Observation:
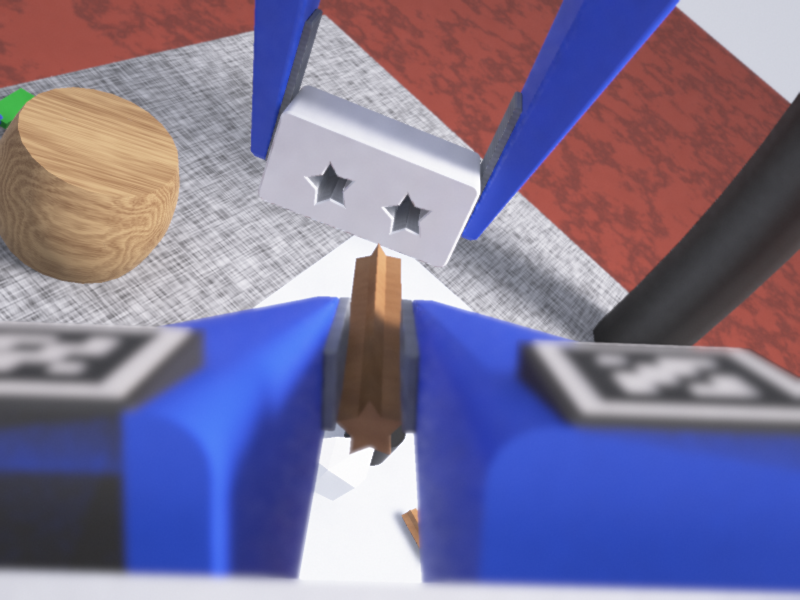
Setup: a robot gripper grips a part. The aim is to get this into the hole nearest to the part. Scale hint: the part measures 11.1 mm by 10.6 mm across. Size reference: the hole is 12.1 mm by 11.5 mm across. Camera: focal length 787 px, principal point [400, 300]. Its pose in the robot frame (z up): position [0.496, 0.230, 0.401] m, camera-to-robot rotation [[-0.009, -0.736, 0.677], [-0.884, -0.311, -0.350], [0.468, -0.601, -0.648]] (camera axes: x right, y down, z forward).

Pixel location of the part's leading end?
[378, 265]
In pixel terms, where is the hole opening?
[406, 216]
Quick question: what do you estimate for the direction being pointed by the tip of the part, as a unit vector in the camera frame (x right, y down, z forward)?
[0.00, -0.43, 0.90]
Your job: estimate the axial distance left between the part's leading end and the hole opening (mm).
22 mm
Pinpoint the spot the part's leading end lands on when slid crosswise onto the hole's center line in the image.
[397, 254]
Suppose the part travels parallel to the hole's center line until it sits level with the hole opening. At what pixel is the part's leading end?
[388, 226]
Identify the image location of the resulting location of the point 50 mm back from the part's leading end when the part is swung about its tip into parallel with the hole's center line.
[346, 387]
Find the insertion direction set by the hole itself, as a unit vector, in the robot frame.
[0.95, -0.23, -0.21]
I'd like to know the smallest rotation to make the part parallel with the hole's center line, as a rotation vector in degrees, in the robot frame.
[-2, -7, -2]
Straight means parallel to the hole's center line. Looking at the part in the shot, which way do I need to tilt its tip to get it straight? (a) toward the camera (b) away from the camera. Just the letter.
a
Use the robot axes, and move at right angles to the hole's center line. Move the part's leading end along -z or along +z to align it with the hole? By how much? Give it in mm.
+z, 5 mm
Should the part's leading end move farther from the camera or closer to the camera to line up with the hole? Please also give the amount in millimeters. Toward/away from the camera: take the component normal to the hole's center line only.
closer, 4 mm
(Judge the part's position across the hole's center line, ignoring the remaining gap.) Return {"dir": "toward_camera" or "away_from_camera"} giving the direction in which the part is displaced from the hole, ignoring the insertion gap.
{"dir": "away_from_camera"}
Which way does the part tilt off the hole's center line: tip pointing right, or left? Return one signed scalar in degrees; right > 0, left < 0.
-5
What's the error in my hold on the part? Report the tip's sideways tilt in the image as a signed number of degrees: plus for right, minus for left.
-5°
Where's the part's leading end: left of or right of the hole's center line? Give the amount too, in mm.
left, 4 mm
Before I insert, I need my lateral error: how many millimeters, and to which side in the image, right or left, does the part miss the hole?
4 mm, left
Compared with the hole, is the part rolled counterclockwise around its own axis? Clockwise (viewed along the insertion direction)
yes
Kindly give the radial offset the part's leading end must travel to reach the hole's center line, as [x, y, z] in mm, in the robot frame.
[0.5, -2.7, 5.0]
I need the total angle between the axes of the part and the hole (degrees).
8 deg
